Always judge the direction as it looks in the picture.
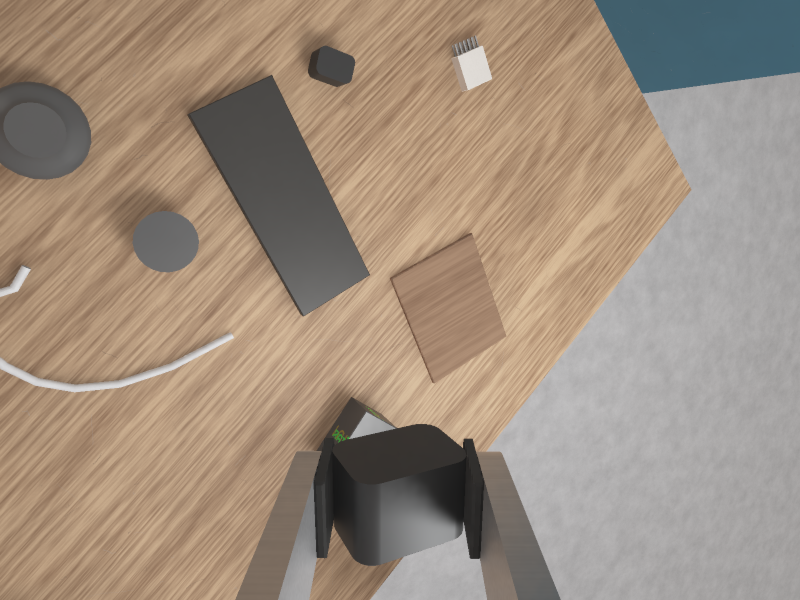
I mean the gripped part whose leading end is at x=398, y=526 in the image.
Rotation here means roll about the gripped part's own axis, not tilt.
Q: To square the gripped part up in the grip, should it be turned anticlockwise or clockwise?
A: clockwise
